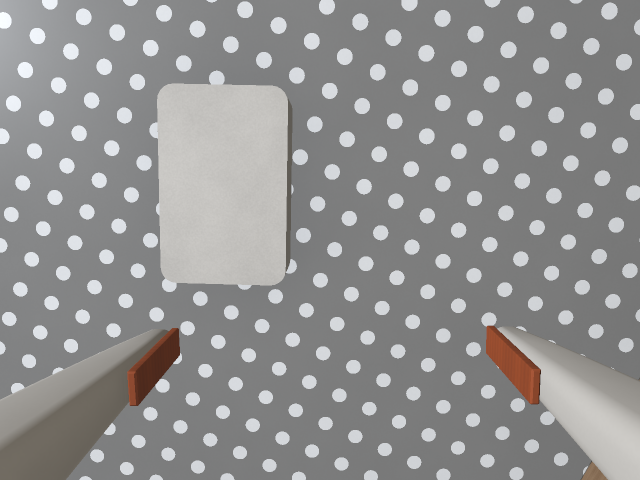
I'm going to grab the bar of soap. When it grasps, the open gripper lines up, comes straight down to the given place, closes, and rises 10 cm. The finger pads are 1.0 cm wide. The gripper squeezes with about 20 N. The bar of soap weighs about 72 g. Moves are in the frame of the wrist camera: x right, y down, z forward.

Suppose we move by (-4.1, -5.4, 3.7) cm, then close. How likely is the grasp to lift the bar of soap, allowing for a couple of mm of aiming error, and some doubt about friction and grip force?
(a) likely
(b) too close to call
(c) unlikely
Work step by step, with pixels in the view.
Open fingertips: (107, 192) and (356, 188)
Their height above the table: 1.4 cm
Way in: clear.
The fingers overlap it by 0.9 cm from their tips.
Width at the pads: 5.0 cm
Once gripped, the pads press on it head-on.
Weight: about 72 g
Center of mass: (228, 186), 0.2 cm horizontally from the middle of where it's gripped
The pads can hold that.
Answer: a

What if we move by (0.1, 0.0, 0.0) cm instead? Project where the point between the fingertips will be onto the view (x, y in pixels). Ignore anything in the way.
(334, 340)

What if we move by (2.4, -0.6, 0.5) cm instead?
(400, 319)

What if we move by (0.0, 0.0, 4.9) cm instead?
(329, 317)

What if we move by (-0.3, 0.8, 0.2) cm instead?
(322, 362)
